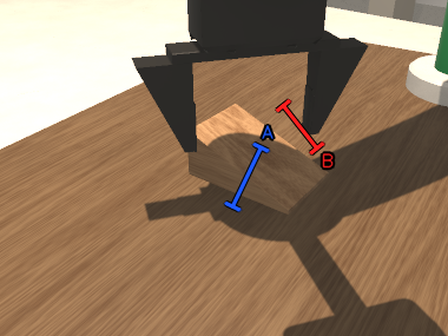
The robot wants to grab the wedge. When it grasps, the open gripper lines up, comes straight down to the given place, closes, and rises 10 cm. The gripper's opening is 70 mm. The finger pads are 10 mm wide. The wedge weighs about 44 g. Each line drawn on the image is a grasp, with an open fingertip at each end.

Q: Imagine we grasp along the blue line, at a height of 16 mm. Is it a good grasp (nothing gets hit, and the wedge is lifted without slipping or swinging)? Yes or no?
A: No
